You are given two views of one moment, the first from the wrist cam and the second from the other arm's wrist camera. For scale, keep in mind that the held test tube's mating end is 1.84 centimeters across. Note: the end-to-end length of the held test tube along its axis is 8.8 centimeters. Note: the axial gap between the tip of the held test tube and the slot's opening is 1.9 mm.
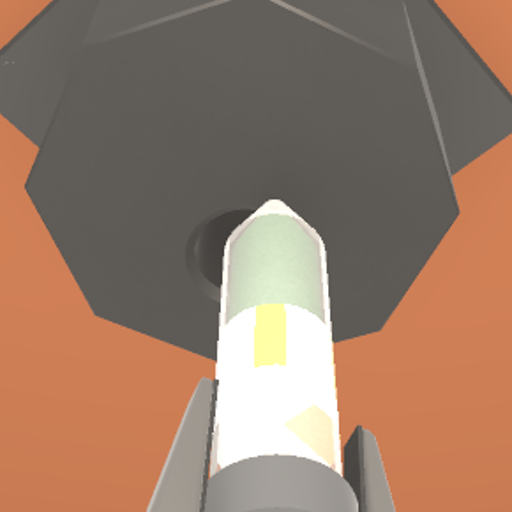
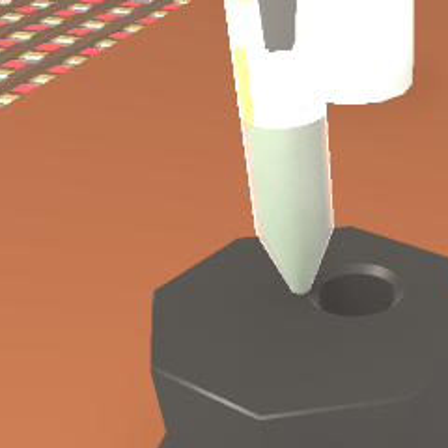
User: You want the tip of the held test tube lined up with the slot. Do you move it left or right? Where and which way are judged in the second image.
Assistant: right

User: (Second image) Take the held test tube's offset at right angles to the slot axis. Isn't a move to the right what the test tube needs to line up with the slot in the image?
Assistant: Yes

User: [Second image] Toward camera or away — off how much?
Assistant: 2 mm toward the camera.

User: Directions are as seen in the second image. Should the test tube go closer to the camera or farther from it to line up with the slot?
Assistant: Farther

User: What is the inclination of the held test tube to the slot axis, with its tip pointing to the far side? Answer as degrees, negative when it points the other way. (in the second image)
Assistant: -1
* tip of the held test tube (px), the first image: (274, 209)
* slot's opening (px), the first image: (246, 258)
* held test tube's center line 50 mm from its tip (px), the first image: (275, 377)
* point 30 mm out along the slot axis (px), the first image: (239, 351)
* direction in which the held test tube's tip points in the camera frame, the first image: [-0.04, -0.57, 0.82]
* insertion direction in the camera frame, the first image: [-0.02, -0.57, 0.82]
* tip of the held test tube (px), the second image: (300, 289)
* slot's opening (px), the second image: (355, 288)
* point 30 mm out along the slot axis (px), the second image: (351, 174)
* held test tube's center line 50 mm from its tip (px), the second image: (280, 78)
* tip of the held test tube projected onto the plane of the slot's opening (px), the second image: (301, 295)
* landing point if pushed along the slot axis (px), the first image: (274, 204)
